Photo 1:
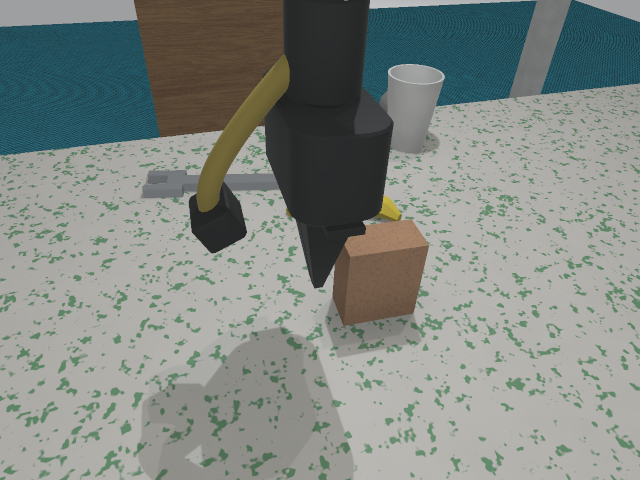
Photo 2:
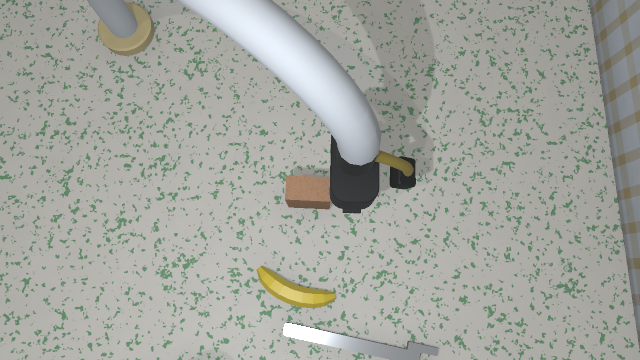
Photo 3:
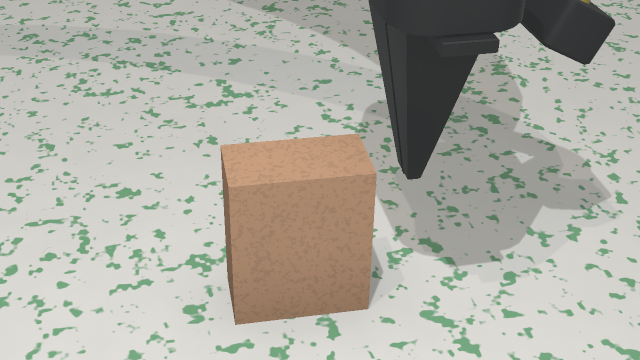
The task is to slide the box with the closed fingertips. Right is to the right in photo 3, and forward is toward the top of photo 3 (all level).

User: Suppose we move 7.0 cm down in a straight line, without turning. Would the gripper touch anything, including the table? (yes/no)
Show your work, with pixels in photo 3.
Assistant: Path of the gripper's tip: (408, 171) to (399, 282)
Height above the table: 5.6 cm to -1.4 cm
After 5.6 cm, a finger hits the table at (396, 263).
Answer: yes
